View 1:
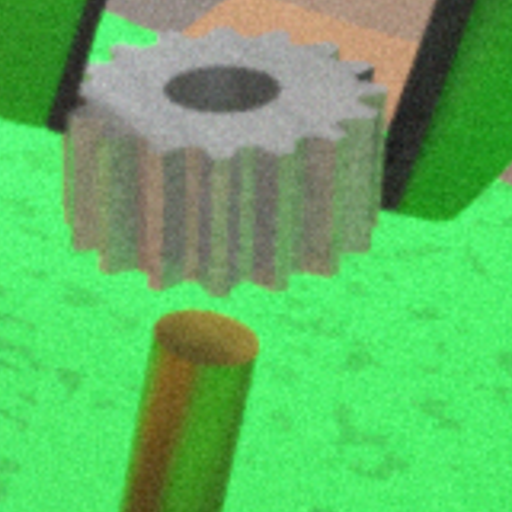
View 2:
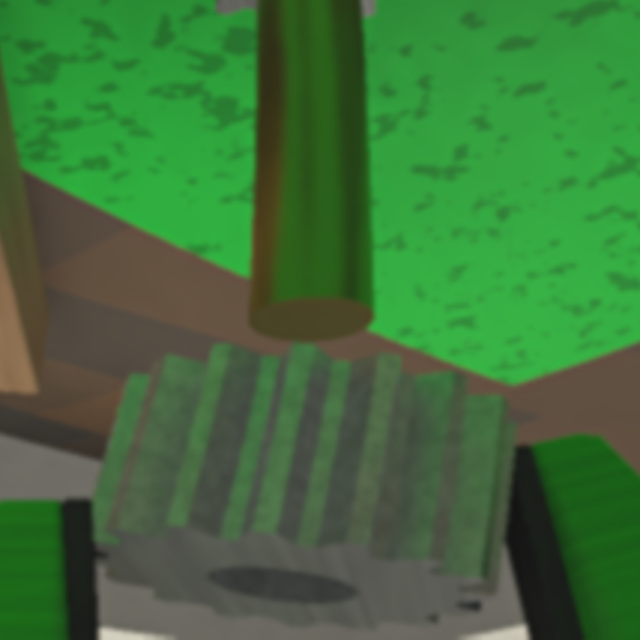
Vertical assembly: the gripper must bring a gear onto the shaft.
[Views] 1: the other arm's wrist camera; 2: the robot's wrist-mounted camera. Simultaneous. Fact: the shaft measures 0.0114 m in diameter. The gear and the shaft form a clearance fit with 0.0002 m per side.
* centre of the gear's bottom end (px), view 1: (219, 221)
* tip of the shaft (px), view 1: (206, 337)
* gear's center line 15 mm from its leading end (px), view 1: (221, 91)
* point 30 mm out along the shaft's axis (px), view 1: (259, 83)
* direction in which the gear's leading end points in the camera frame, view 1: [0.08, 0.85, 0.51]
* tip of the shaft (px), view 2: (311, 320)
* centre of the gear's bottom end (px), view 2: (318, 420)
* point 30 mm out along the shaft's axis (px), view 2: (299, 634)
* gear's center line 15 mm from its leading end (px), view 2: (283, 583)
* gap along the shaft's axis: 11.5 mm
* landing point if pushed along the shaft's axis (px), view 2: (320, 301)
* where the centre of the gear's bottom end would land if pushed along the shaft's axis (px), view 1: (200, 314)

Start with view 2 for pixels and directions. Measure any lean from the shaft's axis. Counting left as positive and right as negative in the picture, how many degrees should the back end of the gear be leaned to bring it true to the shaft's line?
-8°

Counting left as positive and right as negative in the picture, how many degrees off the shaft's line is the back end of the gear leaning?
8°

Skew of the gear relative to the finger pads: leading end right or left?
right

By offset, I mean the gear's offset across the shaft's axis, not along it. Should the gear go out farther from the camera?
Yes

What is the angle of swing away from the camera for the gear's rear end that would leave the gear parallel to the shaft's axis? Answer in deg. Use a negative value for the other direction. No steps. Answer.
4

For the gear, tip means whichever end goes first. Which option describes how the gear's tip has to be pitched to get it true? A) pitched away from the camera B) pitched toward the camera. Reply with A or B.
B

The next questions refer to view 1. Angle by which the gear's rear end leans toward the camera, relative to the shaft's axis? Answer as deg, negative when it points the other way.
0

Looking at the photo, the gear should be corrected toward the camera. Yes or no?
Yes

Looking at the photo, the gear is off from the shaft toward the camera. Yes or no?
No
